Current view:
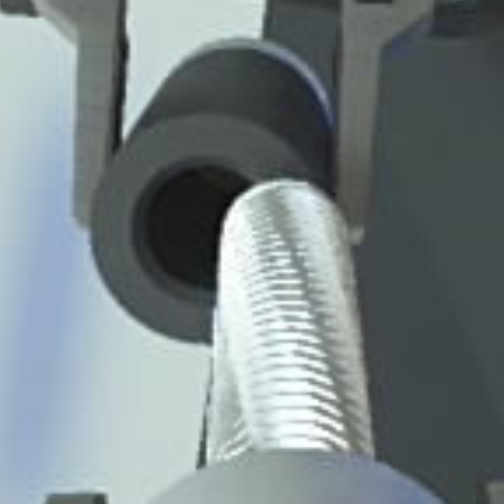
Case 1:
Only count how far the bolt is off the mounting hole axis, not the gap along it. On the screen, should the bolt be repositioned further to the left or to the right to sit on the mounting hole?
It should be repositioned further to the left.
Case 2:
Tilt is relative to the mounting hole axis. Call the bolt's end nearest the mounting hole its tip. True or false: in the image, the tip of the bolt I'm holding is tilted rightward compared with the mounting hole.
False
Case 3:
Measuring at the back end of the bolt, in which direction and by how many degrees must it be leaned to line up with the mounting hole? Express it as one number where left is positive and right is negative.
+4°
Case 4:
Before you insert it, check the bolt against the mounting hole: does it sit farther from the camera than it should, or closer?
Closer
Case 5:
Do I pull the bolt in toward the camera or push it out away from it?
Push it out away from the camera, 2.9 mm.
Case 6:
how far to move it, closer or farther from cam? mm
farther, 2.9 mm
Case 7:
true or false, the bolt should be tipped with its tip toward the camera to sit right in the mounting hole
false
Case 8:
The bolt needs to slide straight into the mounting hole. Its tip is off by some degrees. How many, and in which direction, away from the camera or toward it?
6 degrees, toward the camera.
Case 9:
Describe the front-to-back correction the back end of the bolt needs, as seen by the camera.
Leaning toward the camera
